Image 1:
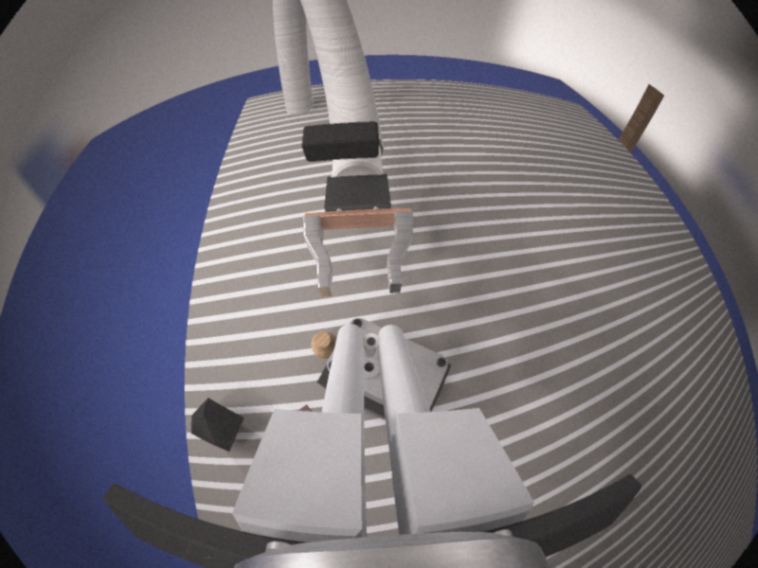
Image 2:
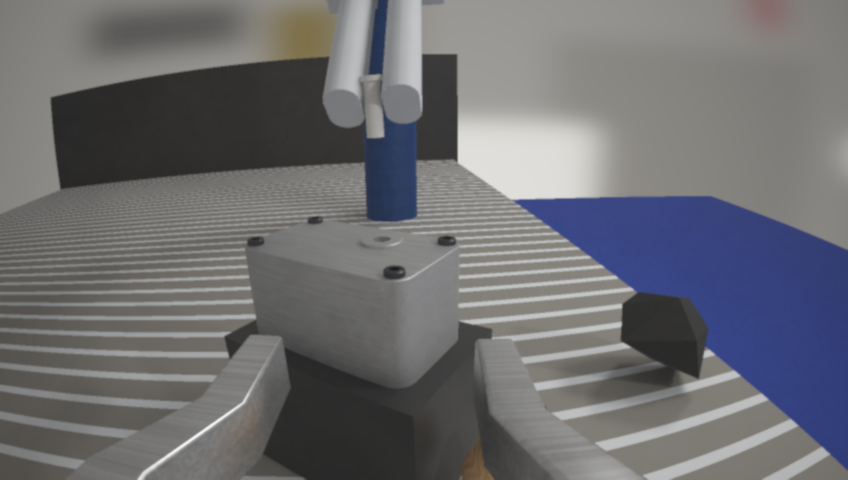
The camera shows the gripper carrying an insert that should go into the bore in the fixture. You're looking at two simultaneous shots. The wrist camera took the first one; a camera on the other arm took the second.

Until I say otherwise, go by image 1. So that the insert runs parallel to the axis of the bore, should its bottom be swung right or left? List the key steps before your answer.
Bottom at (369, 352)
20 mm back along its center line: (371, 342)
If it were straight, that would be at (369, 342)
The difference has a component of 1.7 px right
At about 2.08 px/mm, that's 1.7 / 2.08 = 0.8 mm
Its back end leans asin(0.8 / 20) = 2° that way, so its bottom points left
Answer: Right

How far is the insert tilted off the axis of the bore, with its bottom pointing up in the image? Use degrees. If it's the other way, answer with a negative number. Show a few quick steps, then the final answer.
Bottom at (369, 352)
20 mm back along its center line: (371, 342)
If it were straight, that would be at (369, 342)
The difference has a component of 0.1 px down in the image
At about 1.98 px/mm, that's 0.1 / 1.98 = 0.1 mm
Its back end leans asin(0.1 / 20) = 0° that way
Answer: 0
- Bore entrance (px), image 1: (369, 367)
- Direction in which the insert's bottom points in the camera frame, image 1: [-0.06, 0.48, 0.88]
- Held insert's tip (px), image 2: (375, 137)
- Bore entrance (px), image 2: (381, 239)
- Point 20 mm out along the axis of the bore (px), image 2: (379, 186)
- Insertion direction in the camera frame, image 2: [0.01, 0.95, 0.30]
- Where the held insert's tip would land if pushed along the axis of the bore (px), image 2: (379, 239)
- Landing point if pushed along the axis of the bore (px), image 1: (370, 366)
